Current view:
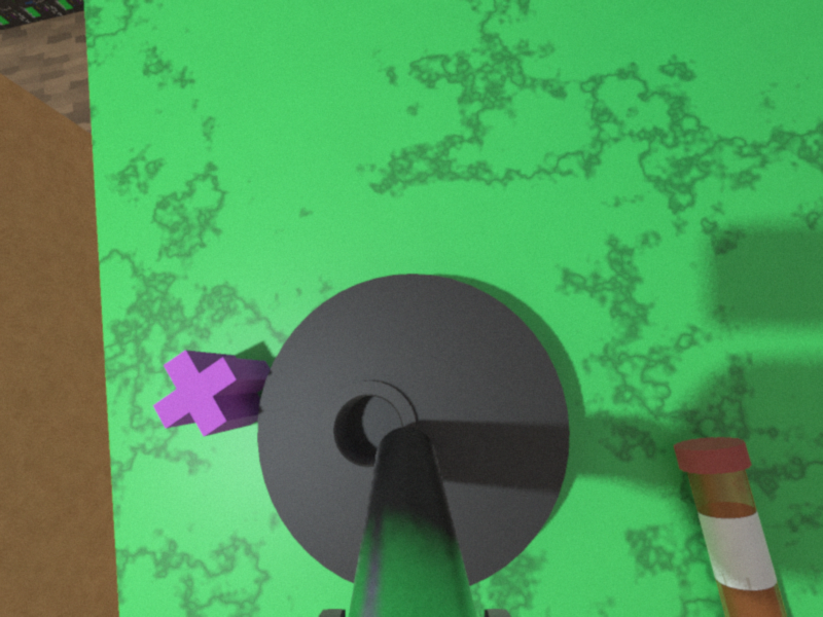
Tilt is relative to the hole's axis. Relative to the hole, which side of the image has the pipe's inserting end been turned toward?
Left
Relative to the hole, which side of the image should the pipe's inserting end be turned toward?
Right
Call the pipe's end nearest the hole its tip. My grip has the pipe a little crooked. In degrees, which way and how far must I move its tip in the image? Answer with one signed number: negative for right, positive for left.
-7°
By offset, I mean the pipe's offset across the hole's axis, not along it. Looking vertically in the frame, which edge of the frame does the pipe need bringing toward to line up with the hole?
The top edge
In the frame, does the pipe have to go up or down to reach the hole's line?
It has to go up in the frame.
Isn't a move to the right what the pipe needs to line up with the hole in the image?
No
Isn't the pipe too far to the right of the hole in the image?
Yes
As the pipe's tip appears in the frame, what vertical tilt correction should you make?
Tip tilted down
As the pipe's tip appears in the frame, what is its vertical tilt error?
Tip tilted up
